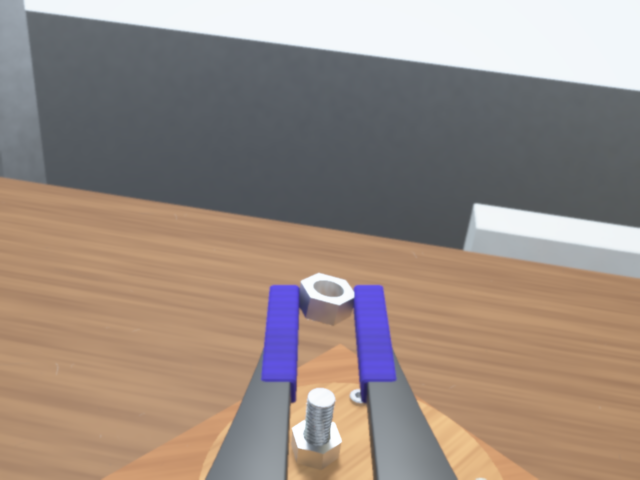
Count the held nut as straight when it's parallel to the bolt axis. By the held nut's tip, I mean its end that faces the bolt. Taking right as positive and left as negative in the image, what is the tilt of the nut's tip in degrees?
-6.4°
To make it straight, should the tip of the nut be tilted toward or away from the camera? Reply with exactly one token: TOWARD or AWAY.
AWAY
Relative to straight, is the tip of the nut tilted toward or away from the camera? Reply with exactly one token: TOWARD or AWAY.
TOWARD
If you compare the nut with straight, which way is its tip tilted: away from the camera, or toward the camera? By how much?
Toward the camera, 2.8 degrees
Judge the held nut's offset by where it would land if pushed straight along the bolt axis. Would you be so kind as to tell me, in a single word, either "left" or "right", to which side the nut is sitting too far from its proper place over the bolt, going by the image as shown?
left
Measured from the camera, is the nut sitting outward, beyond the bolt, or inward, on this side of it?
Outward
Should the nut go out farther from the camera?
No
